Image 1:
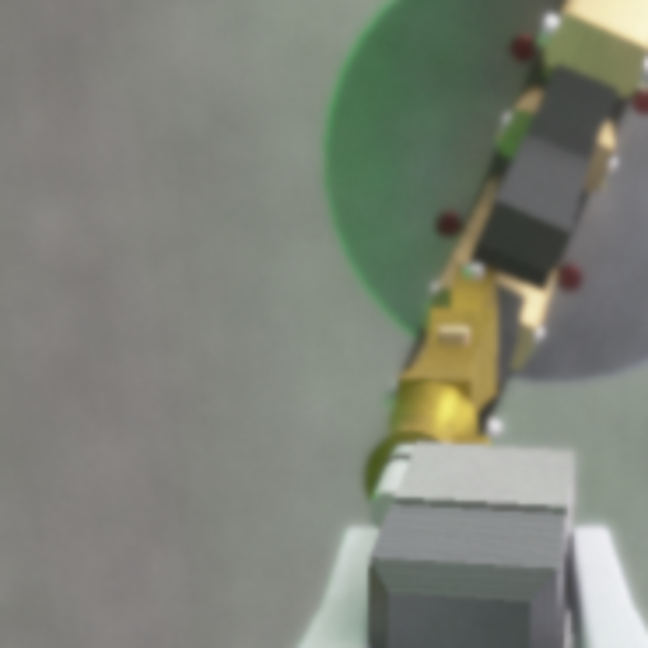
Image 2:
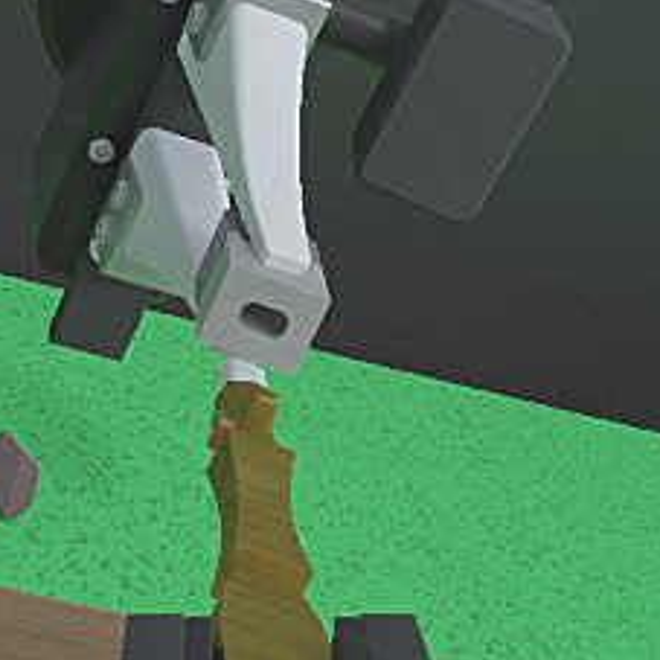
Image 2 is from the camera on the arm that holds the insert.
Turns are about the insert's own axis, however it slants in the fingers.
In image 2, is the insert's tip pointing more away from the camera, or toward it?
Away
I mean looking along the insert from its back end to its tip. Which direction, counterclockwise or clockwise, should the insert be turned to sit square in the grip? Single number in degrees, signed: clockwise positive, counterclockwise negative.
-22
